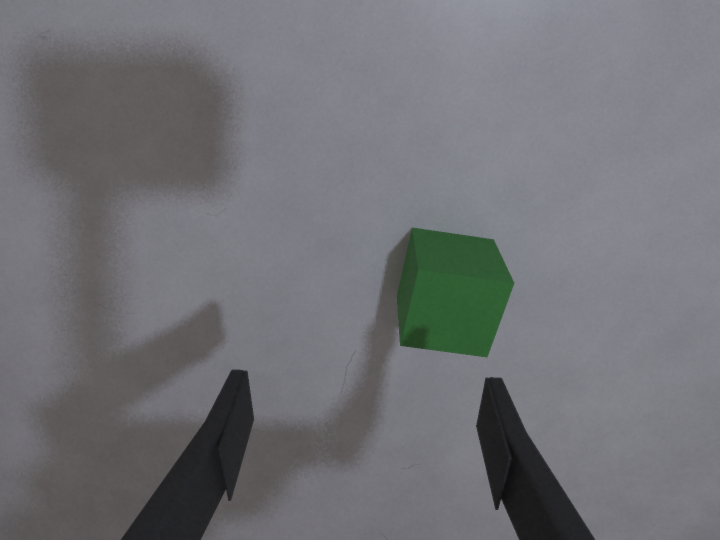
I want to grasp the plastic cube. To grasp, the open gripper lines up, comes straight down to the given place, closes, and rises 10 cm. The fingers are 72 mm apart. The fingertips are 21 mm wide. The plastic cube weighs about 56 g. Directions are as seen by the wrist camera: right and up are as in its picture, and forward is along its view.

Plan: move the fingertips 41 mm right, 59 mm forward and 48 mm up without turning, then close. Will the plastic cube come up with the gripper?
Yes
